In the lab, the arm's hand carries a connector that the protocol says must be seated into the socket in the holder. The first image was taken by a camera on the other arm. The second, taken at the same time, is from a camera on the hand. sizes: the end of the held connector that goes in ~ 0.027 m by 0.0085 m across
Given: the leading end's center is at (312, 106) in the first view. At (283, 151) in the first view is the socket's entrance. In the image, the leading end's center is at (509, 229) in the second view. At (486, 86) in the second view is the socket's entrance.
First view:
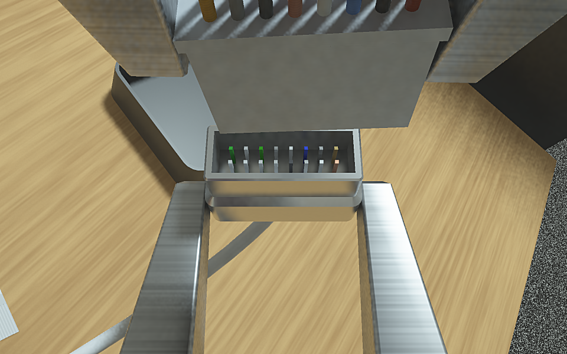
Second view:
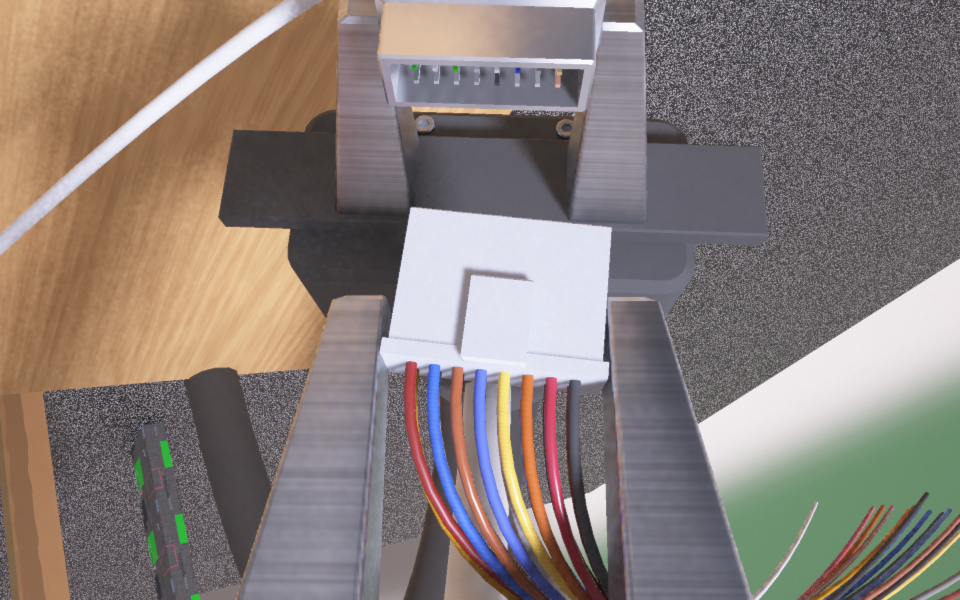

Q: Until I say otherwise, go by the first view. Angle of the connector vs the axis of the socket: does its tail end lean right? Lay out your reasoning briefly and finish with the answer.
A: Leading end at (312, 106)
20 mm back along its center line: (309, 7)
If it were straight, that would be at (322, 8)
The difference has a component of 13.6 px left
At about 9.31 px/mm, that's 13.6 / 9.31 = 1.5 mm
Its tail end leans asin(1.5 / 20) = 4° that way, so its leading end points right
Final answer: no
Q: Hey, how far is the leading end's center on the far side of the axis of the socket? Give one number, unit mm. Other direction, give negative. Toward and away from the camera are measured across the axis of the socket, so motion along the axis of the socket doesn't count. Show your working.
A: The first view: leading end at (312, 106), socket at (283, 151)
The second view: leading end at (509, 229), socket at (486, 86)
Let g be the gap along the axis, d the offset away from the first view's camera, and s the offset to the right in the first view
s ≈ 4.4 mm
In the first view it looks 6.7 mm out along the axis: 0.43 g + 0.9 d - 0.05 s = 6.7
In the second view it looks 19.0 mm out along the axis: 0.81 g - 0.59 d + 0.01 s = 19.0
Solving: g = 21.5 mm, d = -2.6 mm
Final answer: -2.6
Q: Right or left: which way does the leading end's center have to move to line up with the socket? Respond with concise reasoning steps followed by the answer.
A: Leading end at (312, 106), socket at (283, 151)
Gap along the axis ≈ 21.6 mm
Pushed straight in, it lands at (305, 165)
Its miss has a component of 22.7 px right
Scale that way ≈ 5.17 px/mm
Offset = 22.7 / 5.17 = 4.4 mm
Final answer: left
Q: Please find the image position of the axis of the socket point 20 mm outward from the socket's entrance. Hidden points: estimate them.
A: (283, 95)
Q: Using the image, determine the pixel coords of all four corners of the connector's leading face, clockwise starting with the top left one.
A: (223, 85), (401, 78), (407, 128), (220, 134)
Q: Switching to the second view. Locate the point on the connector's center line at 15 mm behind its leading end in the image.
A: (498, 331)
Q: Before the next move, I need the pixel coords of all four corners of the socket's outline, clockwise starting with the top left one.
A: (388, 63), (584, 69), (577, 107), (395, 101)
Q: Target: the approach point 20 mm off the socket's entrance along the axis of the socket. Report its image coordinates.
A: (479, 209)
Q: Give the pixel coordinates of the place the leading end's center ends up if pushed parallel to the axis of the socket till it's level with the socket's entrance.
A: (514, 98)
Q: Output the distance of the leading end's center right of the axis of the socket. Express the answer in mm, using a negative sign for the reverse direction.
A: 4.3
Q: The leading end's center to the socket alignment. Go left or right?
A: left
